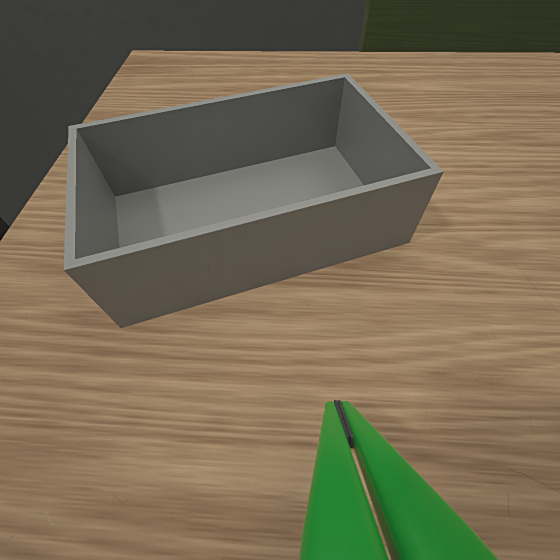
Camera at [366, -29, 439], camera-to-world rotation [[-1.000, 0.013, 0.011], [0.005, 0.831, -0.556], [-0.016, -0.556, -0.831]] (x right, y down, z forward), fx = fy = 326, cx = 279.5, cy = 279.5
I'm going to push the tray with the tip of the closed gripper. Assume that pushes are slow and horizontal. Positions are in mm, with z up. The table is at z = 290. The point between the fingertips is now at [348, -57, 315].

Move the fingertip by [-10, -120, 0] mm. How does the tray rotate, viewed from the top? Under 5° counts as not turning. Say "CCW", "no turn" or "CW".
CCW
